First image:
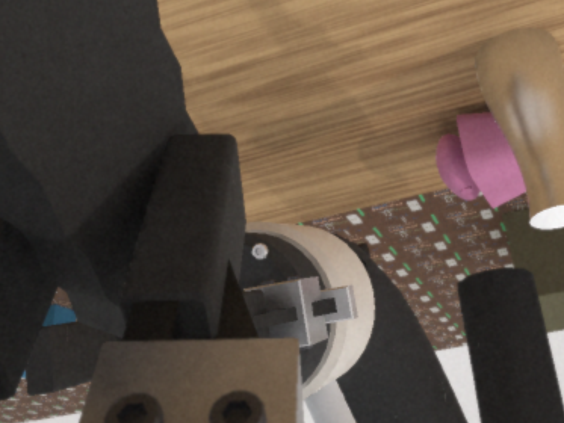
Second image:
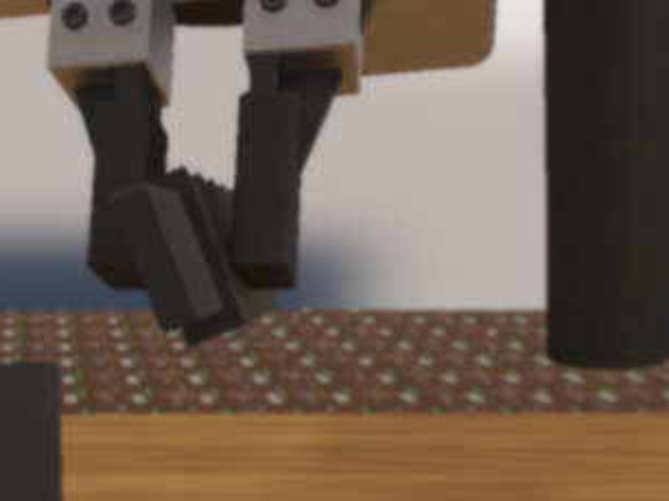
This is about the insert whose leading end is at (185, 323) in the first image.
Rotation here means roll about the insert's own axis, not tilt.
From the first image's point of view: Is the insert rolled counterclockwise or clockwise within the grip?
Clockwise
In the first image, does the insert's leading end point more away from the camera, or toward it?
Away
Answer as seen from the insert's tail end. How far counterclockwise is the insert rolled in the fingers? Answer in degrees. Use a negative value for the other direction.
-21
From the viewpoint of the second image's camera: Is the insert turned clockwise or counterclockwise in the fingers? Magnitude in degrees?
Counterclockwise, 21°
